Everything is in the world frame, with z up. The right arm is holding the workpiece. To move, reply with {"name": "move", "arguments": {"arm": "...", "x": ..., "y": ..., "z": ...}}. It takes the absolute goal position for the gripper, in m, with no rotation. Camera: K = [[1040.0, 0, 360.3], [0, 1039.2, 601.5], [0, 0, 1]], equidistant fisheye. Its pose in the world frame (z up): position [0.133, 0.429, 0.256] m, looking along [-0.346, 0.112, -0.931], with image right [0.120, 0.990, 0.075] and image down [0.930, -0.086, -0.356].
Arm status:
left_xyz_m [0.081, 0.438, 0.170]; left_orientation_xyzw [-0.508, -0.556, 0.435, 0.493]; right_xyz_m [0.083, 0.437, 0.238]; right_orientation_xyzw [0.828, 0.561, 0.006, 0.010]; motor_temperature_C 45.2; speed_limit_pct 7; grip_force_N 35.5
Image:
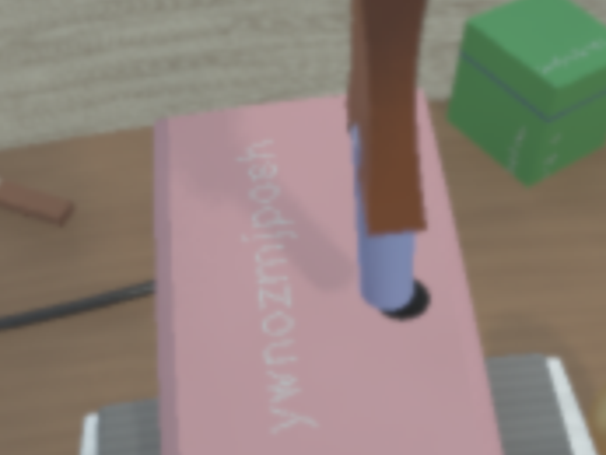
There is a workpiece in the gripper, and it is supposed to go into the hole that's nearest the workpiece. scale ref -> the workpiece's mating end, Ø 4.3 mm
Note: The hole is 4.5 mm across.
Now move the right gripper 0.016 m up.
{"name": "move", "arguments": {"arm": "right", "x": 0.083, "y": 0.437, "z": 0.254}}
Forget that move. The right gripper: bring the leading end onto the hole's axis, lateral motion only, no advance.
{"name": "move", "arguments": {"arm": "right", "x": 0.079, "y": 0.439, "z": 0.238}}
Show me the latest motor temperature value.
45.2 C
